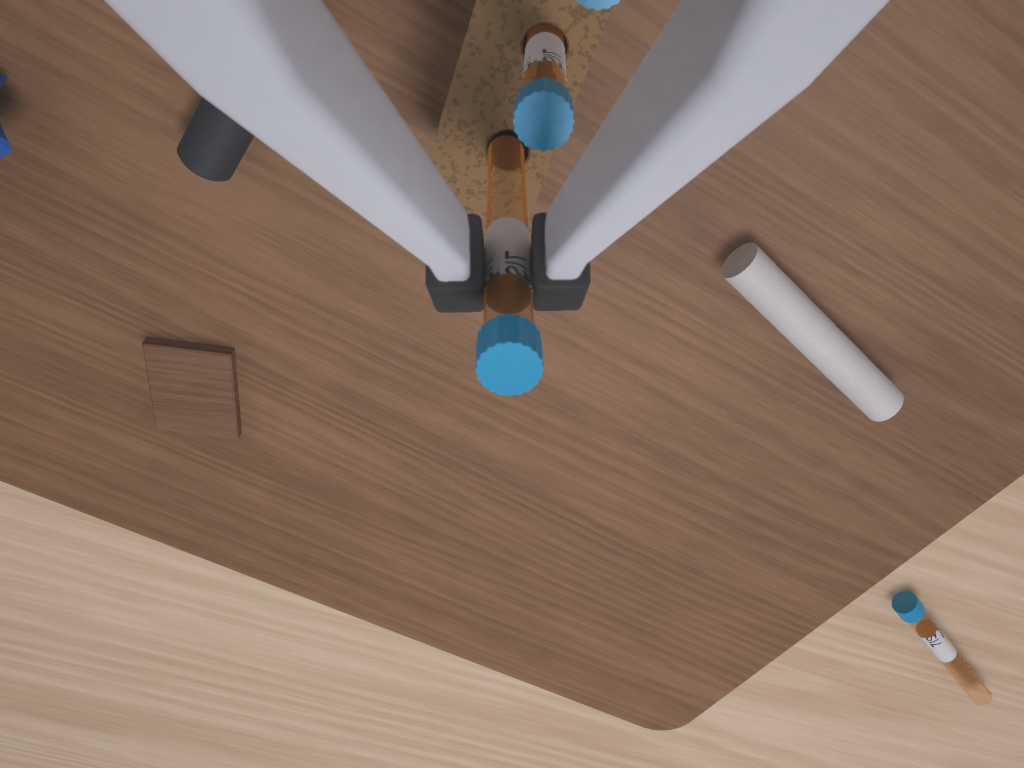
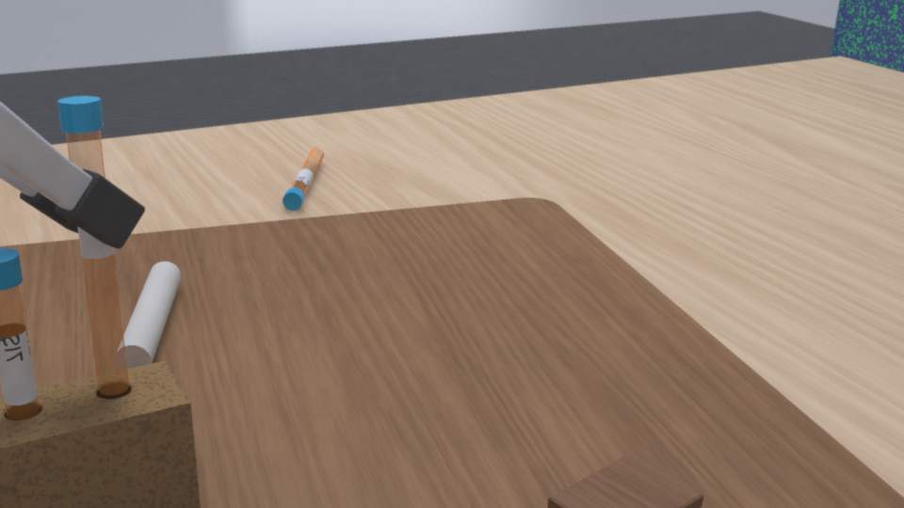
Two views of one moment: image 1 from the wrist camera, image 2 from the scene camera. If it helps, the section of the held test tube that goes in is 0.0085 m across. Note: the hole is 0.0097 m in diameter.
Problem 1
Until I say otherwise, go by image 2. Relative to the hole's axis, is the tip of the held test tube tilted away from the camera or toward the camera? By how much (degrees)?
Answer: 3.4° toward
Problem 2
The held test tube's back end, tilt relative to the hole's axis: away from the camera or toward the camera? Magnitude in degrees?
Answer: 3.4° away
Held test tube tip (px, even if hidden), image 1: [505, 151]
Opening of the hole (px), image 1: [507, 151]
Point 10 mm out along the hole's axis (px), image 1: [506, 167]
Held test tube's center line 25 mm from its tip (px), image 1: [506, 199]
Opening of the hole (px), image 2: [113, 389]
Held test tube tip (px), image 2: [114, 389]
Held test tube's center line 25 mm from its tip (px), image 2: [104, 308]
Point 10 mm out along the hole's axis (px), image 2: [109, 359]
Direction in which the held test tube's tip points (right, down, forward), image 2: [0.00, 0.94, 0.34]
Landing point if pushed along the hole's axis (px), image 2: [114, 390]
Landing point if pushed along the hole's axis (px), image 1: [505, 150]
